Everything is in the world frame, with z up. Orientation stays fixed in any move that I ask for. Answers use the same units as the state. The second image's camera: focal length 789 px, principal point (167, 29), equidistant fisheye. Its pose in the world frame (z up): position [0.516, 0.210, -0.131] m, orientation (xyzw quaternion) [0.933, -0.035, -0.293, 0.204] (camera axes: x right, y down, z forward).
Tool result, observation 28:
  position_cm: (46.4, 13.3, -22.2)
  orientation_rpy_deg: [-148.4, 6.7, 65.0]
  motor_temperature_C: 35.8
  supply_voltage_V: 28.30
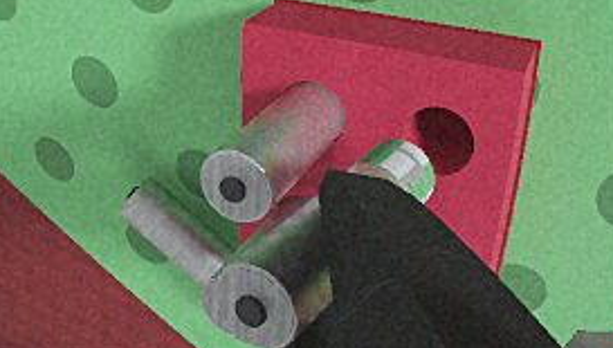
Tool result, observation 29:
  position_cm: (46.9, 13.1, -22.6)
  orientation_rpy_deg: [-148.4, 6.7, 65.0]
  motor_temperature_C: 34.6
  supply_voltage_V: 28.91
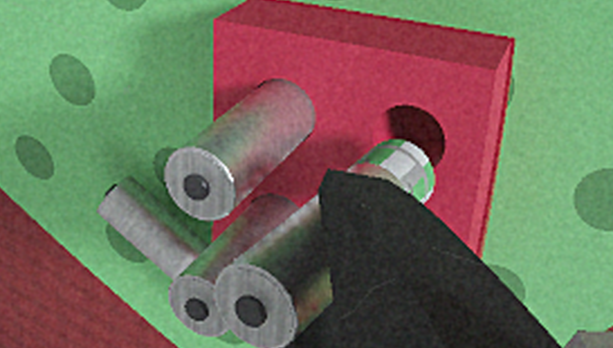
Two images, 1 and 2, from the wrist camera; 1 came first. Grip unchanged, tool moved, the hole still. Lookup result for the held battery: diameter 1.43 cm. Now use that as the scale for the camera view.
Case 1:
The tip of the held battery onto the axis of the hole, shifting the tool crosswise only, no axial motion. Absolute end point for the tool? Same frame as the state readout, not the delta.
(46.9, 13.5, -22.6)

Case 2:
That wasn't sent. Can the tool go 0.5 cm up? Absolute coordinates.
(46.9, 13.1, -22.1)
